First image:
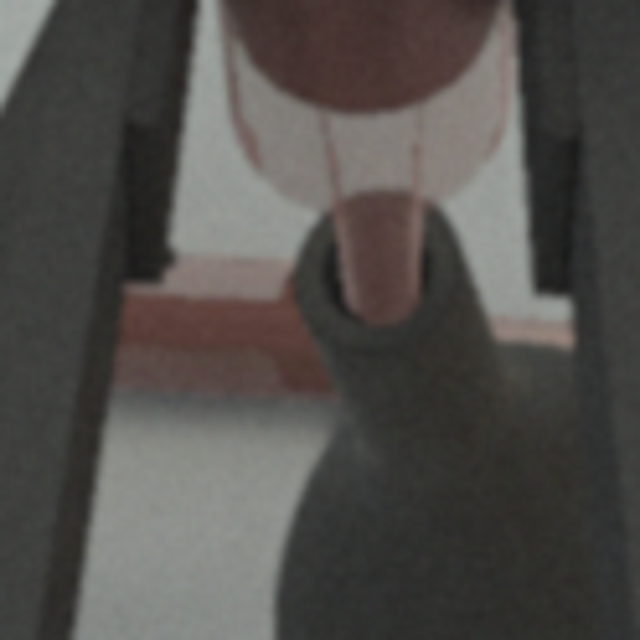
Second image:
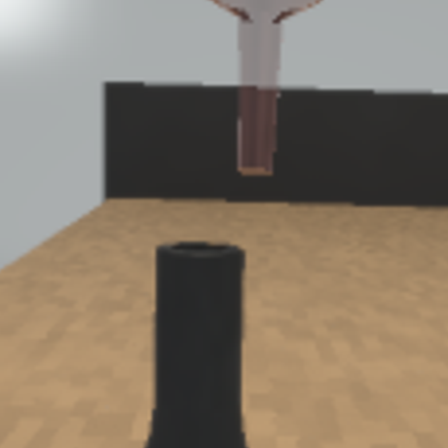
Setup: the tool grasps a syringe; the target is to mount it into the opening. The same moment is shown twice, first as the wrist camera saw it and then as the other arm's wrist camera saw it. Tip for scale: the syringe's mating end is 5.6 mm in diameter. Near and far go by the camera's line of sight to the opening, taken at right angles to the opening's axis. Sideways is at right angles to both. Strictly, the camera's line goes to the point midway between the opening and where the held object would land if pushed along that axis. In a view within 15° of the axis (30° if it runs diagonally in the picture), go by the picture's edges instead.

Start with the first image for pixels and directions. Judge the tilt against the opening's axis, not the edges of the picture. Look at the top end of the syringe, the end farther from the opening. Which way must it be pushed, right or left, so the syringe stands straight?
Left
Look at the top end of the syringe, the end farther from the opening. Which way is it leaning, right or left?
Right
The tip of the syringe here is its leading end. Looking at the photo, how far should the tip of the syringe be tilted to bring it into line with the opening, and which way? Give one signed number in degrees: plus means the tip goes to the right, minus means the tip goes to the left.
9°
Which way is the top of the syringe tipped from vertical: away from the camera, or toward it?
toward
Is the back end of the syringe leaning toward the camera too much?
Yes
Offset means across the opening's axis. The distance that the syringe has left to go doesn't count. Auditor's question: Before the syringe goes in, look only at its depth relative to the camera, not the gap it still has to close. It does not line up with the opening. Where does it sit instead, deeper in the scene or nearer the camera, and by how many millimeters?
Nearer the camera, 7.2 mm
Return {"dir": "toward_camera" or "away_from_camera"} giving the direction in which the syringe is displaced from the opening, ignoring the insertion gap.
{"dir": "toward_camera"}
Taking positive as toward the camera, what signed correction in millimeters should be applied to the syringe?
-7.2 mm
